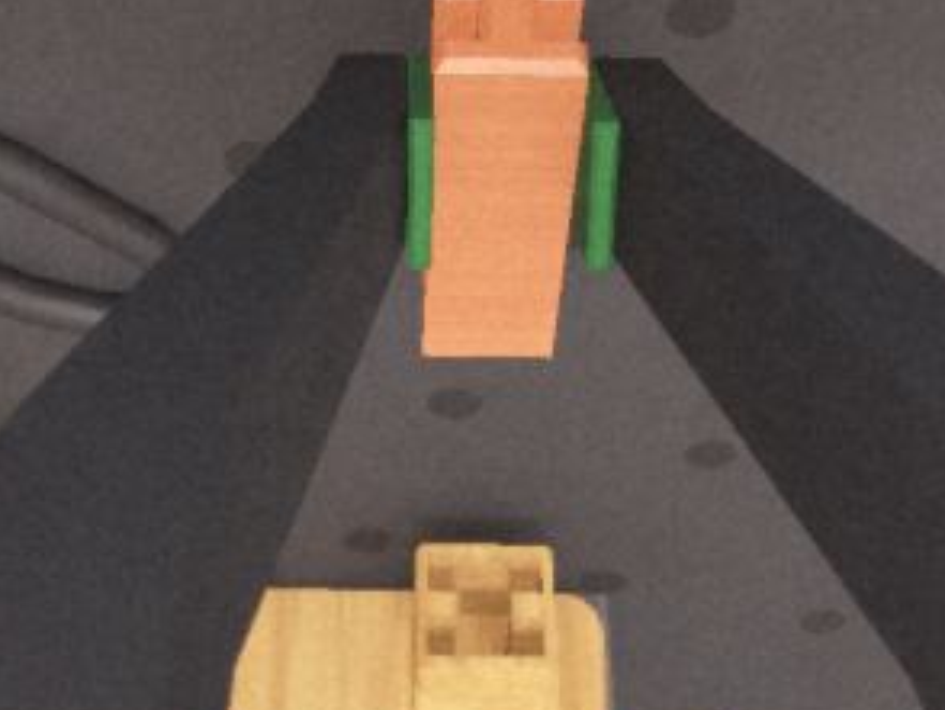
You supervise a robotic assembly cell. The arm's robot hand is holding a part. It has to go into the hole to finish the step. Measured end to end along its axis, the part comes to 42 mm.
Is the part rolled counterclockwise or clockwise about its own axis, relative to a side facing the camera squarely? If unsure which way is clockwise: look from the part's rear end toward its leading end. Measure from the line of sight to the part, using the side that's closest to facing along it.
Counterclockwise
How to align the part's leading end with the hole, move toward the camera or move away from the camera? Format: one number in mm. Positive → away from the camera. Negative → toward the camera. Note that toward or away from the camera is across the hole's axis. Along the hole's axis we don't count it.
-1.7
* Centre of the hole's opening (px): (485, 604)
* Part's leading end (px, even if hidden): (485, 311)
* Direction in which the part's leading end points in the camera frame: [-0.02, 0.58, 0.81]
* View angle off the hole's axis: 29°
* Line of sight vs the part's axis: 38°
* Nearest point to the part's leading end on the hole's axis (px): (514, 327)
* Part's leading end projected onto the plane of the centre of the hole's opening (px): (461, 589)
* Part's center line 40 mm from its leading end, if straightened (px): (508, 26)
